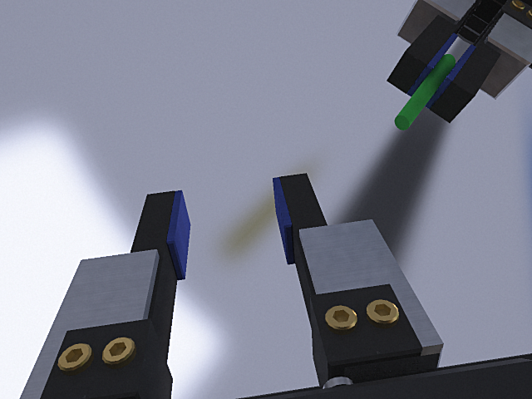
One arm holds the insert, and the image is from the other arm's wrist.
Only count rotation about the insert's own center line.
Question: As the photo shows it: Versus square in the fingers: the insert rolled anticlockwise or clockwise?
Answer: Anticlockwise

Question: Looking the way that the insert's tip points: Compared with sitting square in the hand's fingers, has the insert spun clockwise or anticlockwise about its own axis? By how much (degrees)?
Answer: 11° clockwise

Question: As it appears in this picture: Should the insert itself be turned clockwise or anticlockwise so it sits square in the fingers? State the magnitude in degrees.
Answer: 11° clockwise

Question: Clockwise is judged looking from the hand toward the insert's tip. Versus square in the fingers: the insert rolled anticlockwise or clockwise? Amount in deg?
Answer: 11° clockwise

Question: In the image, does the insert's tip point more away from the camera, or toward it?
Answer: Toward
